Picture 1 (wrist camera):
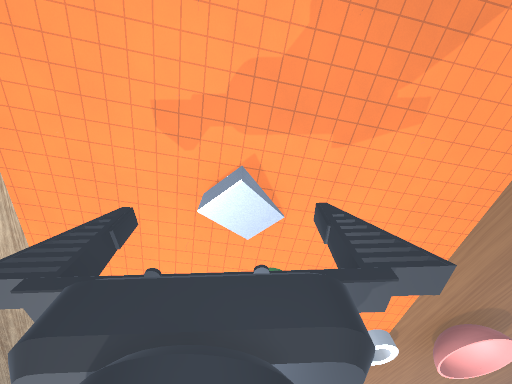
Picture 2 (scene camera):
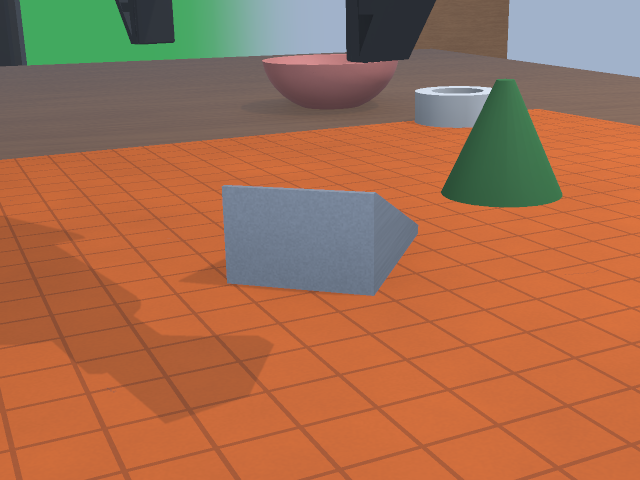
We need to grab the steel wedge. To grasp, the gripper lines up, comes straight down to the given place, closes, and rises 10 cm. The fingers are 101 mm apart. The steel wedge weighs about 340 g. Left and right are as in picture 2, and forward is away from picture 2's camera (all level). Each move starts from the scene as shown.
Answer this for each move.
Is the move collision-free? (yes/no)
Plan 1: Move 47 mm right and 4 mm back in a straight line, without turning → yes
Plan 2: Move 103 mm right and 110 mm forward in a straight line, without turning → yes
